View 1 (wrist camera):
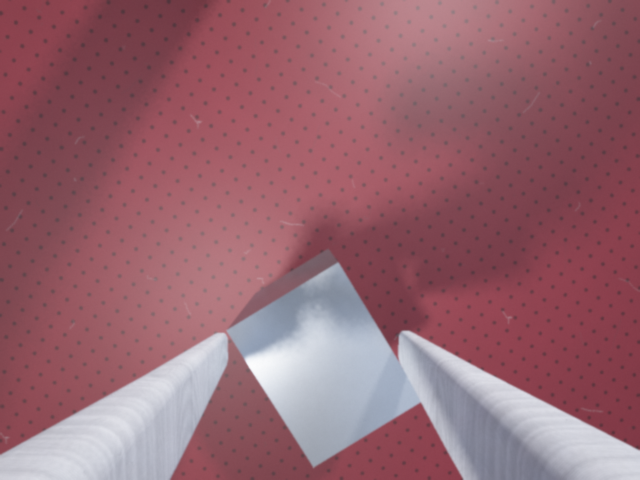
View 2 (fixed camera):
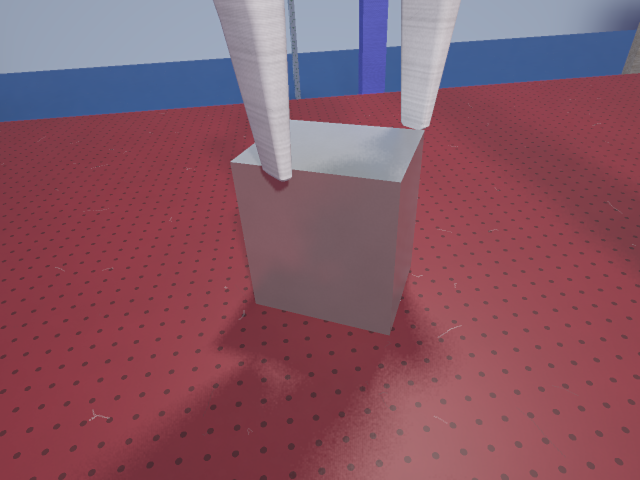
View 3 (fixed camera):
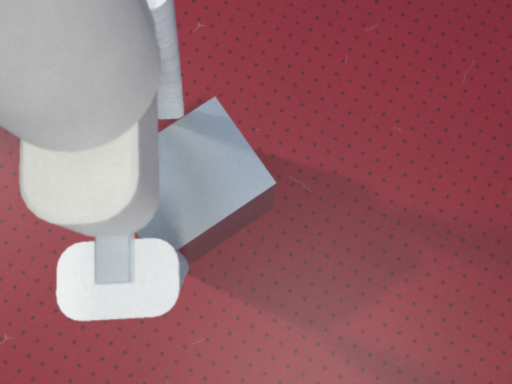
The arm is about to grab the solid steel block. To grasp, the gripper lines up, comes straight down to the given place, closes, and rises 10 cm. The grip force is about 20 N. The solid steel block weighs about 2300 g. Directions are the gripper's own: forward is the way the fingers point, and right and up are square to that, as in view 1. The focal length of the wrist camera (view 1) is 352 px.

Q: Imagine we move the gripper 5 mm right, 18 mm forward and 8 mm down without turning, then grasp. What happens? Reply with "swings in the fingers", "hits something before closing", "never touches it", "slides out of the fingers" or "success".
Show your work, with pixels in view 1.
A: Open fingertips: (247, 351) and (399, 349)
Their height above the table: 59 mm
Way in: a finger hits the solid steel block at (411, 382).
Answer: hits something before closing
